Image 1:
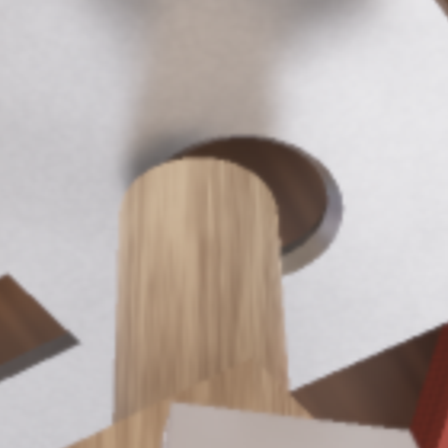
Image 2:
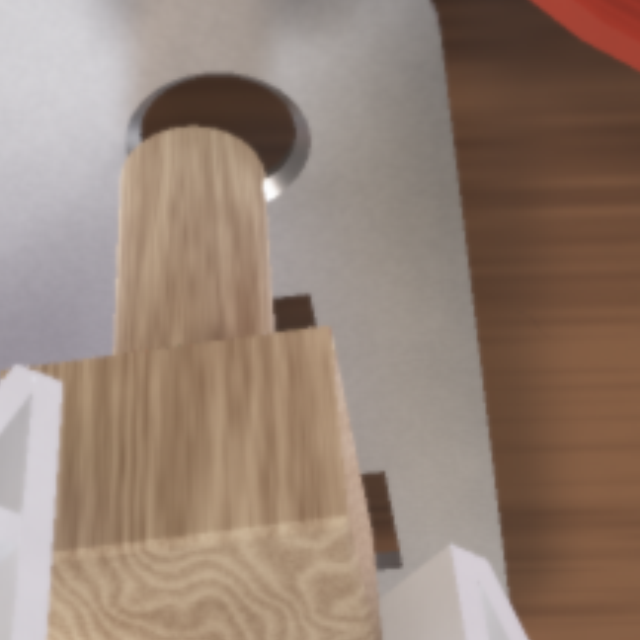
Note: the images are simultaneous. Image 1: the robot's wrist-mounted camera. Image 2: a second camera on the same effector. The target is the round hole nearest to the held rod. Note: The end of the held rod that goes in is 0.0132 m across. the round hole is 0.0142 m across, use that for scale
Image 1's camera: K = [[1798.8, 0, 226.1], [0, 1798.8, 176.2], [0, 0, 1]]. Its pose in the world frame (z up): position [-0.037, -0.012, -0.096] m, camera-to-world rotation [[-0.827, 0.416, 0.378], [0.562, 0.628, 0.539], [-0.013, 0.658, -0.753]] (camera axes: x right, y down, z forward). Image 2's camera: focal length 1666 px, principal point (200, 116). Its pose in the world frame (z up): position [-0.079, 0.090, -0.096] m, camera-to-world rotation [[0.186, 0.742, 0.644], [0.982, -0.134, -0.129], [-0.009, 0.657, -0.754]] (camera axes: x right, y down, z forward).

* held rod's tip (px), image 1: (198, 217)
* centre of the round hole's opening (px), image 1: (243, 211)
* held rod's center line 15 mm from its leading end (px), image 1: (200, 350)
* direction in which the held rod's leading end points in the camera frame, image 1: [-0.03, -0.66, 0.75]
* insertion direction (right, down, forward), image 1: [0.01, -0.66, 0.75]
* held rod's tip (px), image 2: (192, 182)
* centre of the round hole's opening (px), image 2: (217, 143)
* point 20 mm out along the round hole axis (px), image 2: (217, 308)
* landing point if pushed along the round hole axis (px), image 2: (193, 168)
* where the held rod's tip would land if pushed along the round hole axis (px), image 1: (198, 203)

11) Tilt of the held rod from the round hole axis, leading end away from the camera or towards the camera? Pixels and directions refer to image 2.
away

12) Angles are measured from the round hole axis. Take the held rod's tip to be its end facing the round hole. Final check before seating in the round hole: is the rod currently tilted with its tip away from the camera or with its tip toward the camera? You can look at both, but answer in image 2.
It is tilted with its tip 2° away from the camera.

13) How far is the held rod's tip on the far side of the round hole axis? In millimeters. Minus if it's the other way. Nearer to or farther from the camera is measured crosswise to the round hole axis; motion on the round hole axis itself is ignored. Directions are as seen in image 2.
3.1

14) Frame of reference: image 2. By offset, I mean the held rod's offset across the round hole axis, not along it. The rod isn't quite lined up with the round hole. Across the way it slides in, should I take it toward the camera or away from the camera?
toward

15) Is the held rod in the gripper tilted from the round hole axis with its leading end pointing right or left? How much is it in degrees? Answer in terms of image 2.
1 deg left

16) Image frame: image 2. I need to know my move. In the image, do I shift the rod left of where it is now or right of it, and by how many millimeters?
Right of it, 2.2 mm

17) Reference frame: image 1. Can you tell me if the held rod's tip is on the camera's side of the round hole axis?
yes

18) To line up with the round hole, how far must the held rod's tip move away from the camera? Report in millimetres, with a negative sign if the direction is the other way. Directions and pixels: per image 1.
0.8
